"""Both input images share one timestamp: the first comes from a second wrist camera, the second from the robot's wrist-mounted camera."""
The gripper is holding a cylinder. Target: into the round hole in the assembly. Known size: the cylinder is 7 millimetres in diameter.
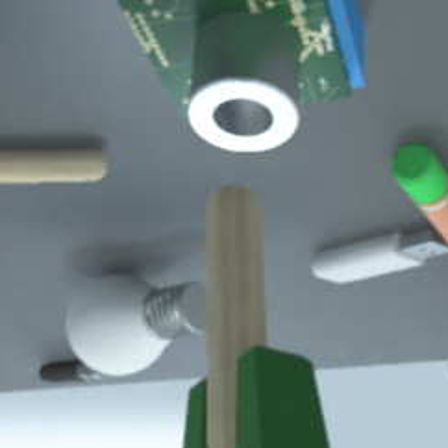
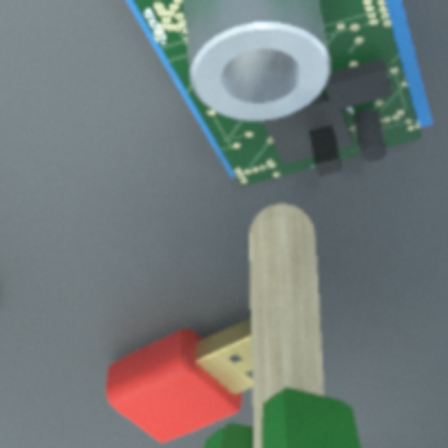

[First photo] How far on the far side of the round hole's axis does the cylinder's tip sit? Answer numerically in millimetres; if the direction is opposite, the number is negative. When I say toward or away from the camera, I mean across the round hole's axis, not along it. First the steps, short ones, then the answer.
The first photo: tip at x=232, y=189, round hole at x=243, y=118
The second photo: tip at x=281, y=210, round hole at x=261, y=76
Let g be the gap along the axis, d the offset away from the first photo's camera, and s the offset to the right in the first photo
s ≈ -0.7 mm
In the first photo it looks 9.0 mm out along the axis: 0.78 g + 0.62 d = 9.0
In the second photo it looks 14.2 mm out along the axis: 0.75 g - 0.66 d - 0.09 s = 14.2
Solving: g = 15.0 mm, d = -4.4 mm
Answer: -4.4
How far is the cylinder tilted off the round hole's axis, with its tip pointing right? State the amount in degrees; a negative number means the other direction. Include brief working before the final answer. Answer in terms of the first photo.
Tip at x=232, y=189
20 mm back along its center line: x=236, y=331
If it were straight, that would be at x=222, y=331
The difference has a component of 14.3 px right
At about 8.55 px/mm, that's 14.3 / 8.55 = 1.7 mm
Its tail end leans asin(1.7 / 20) = 5° that way, so its tip points left
Answer: -5
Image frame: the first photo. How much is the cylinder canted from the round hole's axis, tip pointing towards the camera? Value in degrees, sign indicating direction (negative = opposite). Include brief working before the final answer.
If it were straight, the cylinder would be seen about 56° from end-on
It's seen about 56° from end-on
Its tail end leans 56 - 56 = 0°
Answer: 0
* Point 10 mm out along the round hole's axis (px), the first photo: x=238, y=177
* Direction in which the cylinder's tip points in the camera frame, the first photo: [-0.06, -0.89, 0.45]
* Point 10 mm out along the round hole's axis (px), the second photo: x=271, y=148
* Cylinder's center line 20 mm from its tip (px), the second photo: x=287, y=377
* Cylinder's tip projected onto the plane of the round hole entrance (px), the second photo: x=265, y=103
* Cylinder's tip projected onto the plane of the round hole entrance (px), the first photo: x=239, y=97
